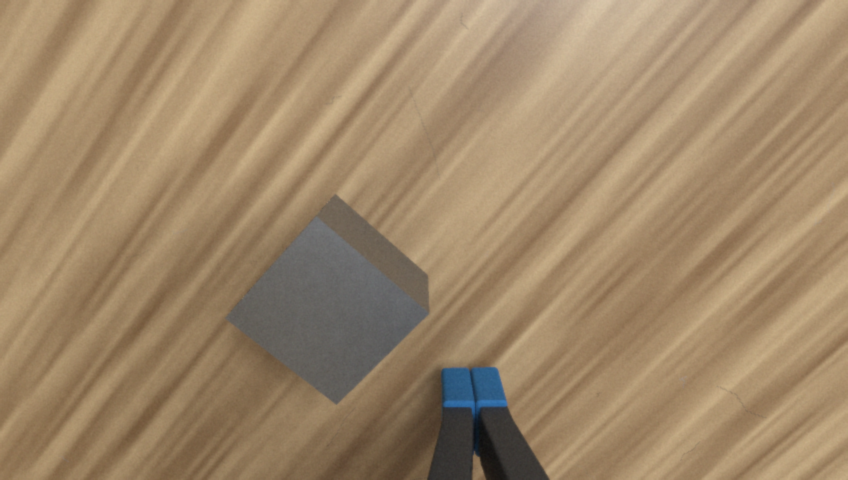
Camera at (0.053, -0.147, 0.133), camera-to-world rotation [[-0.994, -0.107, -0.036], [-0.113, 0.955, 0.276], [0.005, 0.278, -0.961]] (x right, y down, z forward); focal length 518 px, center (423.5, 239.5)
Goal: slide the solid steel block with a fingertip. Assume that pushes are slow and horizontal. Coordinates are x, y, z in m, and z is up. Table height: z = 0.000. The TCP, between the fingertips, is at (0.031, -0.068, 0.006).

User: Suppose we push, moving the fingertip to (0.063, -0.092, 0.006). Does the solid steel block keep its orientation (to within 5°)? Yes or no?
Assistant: Yes

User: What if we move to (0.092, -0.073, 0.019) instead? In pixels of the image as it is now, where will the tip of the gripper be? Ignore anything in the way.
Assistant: (234, 380)

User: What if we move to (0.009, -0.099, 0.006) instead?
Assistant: (568, 295)
